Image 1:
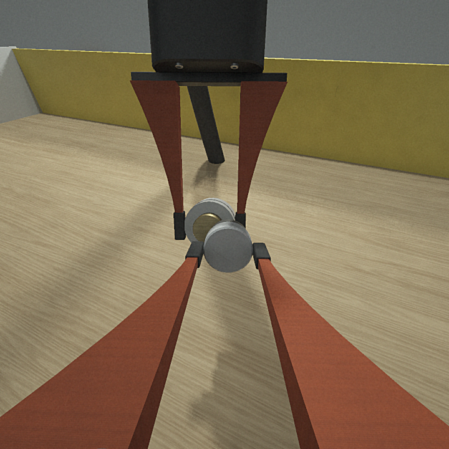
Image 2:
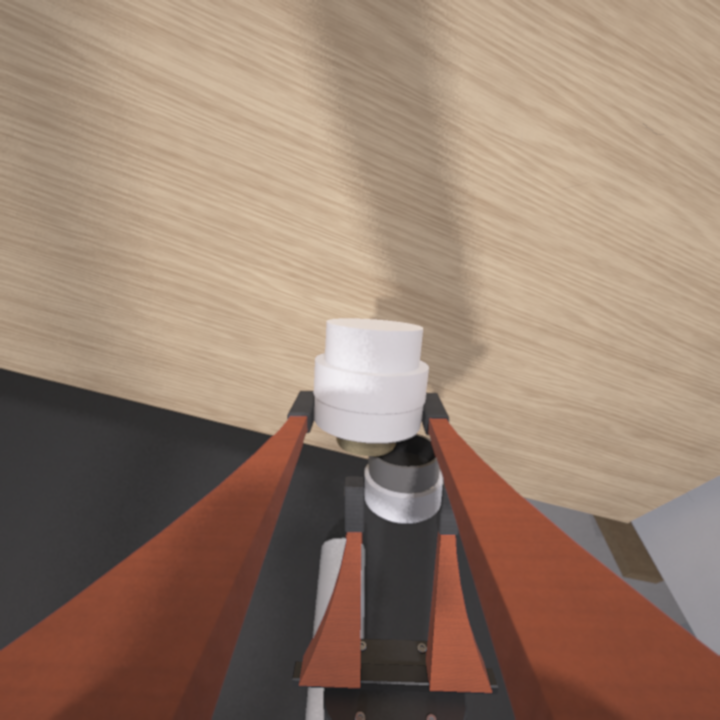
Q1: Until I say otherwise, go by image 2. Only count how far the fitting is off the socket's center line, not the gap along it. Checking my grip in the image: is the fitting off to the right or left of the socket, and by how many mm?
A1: Left, 15.8 mm

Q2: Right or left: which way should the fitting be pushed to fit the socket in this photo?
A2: It should be pushed to the right.

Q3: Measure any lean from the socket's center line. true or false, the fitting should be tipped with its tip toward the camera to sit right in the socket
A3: false

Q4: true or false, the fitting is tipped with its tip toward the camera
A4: true

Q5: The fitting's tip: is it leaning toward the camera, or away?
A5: toward

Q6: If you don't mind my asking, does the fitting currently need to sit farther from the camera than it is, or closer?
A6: farther

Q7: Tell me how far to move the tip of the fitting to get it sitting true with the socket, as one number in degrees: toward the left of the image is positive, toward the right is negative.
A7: -3°

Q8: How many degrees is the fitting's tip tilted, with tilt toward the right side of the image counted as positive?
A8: -3°

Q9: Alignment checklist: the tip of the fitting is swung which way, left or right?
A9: left
